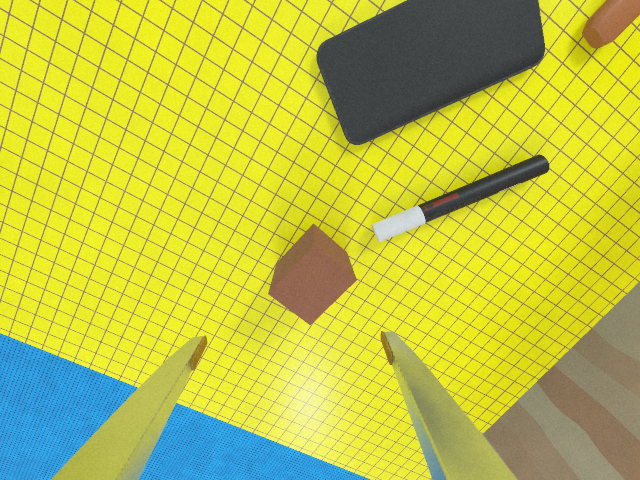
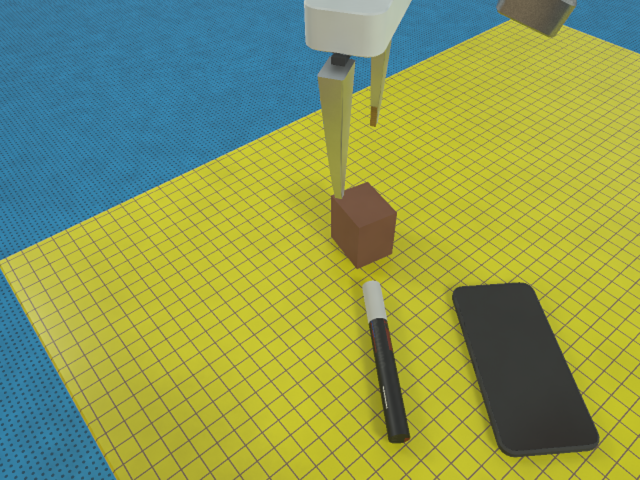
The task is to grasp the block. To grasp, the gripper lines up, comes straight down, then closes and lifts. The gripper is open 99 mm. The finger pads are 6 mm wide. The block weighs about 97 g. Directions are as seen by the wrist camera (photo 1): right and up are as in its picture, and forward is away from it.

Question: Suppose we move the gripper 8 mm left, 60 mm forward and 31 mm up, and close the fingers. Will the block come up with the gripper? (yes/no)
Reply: yes

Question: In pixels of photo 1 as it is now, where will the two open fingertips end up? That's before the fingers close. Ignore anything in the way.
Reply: (227, 272) and (353, 270)

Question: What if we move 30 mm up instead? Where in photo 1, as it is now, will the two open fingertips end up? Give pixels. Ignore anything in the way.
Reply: (207, 286) and (380, 282)

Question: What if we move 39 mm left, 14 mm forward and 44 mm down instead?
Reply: (151, 403) and (312, 398)

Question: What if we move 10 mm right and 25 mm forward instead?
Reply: (237, 326) and (387, 322)

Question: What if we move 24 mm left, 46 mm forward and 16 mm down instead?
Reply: (198, 340) and (334, 336)

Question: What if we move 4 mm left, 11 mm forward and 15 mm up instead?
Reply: (207, 307) and (369, 304)

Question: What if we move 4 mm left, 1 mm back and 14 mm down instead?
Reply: (199, 364) and (373, 359)
